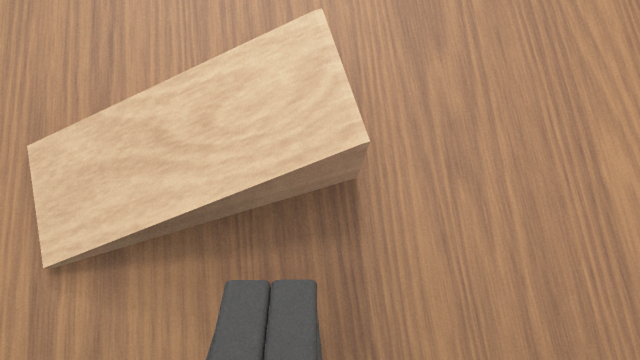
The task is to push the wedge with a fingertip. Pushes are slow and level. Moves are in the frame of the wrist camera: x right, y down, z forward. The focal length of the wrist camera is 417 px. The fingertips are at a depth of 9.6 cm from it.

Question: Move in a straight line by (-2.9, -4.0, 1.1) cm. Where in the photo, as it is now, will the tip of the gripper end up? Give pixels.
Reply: (164, 137)

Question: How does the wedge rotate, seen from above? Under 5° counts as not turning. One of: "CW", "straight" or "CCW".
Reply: CW
